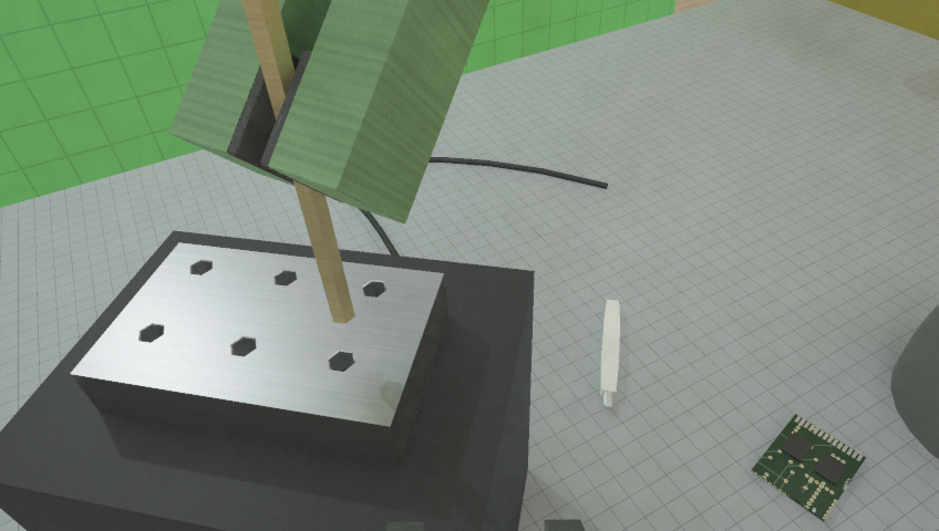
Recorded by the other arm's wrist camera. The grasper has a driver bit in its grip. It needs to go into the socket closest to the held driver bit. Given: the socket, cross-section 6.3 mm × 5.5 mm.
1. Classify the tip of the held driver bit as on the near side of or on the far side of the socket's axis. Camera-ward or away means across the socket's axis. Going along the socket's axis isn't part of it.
Far side
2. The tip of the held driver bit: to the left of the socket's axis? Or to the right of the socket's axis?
Right
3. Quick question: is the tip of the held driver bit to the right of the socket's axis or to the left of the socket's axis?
Right
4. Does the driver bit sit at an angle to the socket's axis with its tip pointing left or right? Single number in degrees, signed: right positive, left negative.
-0.1
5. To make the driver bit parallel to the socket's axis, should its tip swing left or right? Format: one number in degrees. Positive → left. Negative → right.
-0.1
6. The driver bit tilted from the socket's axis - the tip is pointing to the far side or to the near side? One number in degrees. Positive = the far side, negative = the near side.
0.6
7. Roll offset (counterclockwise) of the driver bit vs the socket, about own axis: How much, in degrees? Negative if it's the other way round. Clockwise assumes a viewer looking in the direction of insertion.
0.0
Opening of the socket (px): x=341, y=360
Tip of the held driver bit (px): x=343, y=315
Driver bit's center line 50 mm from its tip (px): x=289, y=111
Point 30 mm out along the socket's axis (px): x=313, y=264
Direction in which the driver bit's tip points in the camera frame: [0.04, 0.73, 0.69]
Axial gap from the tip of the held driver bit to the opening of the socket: 1.29 cm
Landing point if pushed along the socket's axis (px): x=353, y=353
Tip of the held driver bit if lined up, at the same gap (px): x=330, y=323
